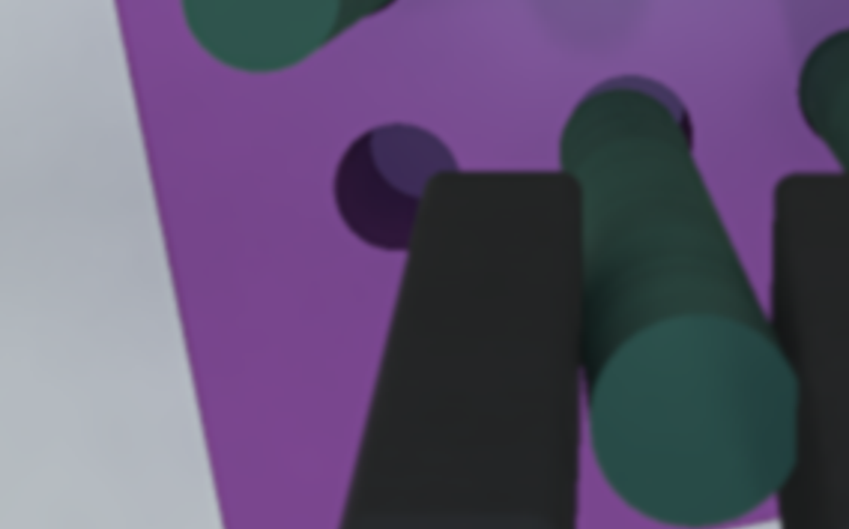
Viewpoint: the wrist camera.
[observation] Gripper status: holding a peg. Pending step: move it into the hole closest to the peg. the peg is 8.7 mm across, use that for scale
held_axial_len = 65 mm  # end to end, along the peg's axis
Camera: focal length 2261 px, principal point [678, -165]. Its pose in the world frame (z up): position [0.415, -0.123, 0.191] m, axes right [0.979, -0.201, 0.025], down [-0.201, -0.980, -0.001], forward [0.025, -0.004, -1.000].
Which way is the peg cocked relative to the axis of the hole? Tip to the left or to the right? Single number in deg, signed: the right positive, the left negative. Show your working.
Tip at [621, 150]
50 mm back along its center line: [670, 328]
If it were straight, that would be at [620, 298]
The difference has a component of 49.9 px to the right
At about 21.33 px/mm, that's 49.9 / 21.33 = 2.3 mm
Its rear end leans asin(2.3 / 50) = 3° that way, so its tip points to the left
Answer: -3

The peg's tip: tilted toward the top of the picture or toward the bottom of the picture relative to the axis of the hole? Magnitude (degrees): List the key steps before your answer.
Tip at [621, 150]
50 mm back along its center line: [670, 328]
If it were straight, that would be at [620, 298]
The difference has a component of 30.5 px toward the bottom of the picture
At about 21.32 px/mm, that's 30.5 / 21.32 = 1.4 mm
Its rear end leans asin(1.4 / 50) = 2° that way, so its tip points toward the top of the picture
Answer: 2° up

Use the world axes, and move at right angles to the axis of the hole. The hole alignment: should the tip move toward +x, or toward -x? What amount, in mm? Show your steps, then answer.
Move to the right ≈ 0.6 mm, along [0.98, -0.20, 0.00]
Move toward the bottom of the picture ≈ 0.3 mm, along [-0.20, -0.98, 0.00]
x: 0.6 × 0.98 + 0.3 × -0.2 = 0.5 mm
Answer: 0.5 mm +x

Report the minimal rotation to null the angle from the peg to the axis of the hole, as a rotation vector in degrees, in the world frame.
[-2, -2, 0]

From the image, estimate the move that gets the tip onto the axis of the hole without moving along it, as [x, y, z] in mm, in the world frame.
[0.6, -0.4, 0.0]

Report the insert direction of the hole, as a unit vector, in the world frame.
[0.00, 0.00, -1.00]

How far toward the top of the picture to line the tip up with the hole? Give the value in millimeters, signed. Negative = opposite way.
-0.3

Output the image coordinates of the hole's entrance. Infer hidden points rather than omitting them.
[630, 138]

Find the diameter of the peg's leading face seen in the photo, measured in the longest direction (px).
126

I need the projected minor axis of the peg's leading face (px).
123

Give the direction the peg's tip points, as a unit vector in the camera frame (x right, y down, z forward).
[-0.07, -0.03, 1.00]

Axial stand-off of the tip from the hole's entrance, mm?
Hard to tell when looking along the axis: probably 1 to 19 mm. A look from the side would settle it.

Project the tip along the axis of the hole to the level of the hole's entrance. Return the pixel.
[621, 134]

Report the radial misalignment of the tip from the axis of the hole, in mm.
0.7
